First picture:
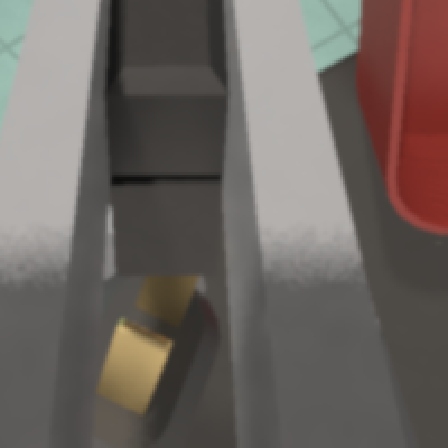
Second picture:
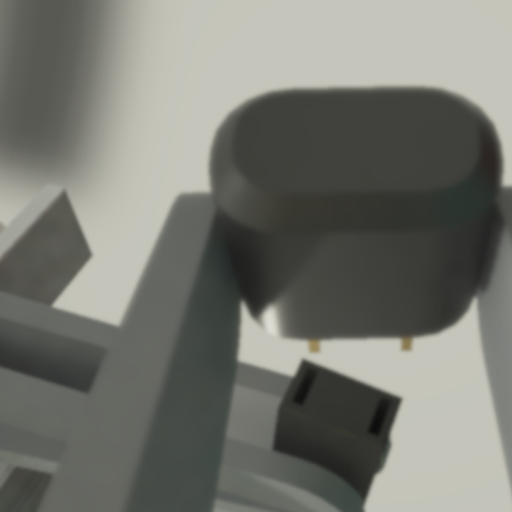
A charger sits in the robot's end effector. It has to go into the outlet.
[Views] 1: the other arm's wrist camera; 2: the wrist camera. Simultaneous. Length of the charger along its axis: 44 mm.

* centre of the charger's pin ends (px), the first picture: (165, 288)
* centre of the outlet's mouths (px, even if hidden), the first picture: (165, 197)
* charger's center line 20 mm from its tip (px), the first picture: (133, 375)
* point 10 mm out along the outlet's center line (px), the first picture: (165, 247)
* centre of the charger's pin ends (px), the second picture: (360, 332)
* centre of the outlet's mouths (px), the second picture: (342, 401)
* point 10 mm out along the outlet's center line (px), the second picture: (350, 367)
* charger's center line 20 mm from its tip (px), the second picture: (358, 262)
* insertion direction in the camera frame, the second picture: [-0.15, 0.70, 0.70]
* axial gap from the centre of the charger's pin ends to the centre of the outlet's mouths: 19.4 mm
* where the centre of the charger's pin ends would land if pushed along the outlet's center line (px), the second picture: (342, 401)
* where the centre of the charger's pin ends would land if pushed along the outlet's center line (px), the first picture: (165, 196)
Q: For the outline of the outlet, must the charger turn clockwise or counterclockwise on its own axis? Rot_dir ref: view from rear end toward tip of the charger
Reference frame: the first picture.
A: clockwise
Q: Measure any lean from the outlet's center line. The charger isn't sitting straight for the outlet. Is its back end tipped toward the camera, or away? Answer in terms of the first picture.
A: Toward
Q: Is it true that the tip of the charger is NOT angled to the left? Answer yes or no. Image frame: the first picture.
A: yes
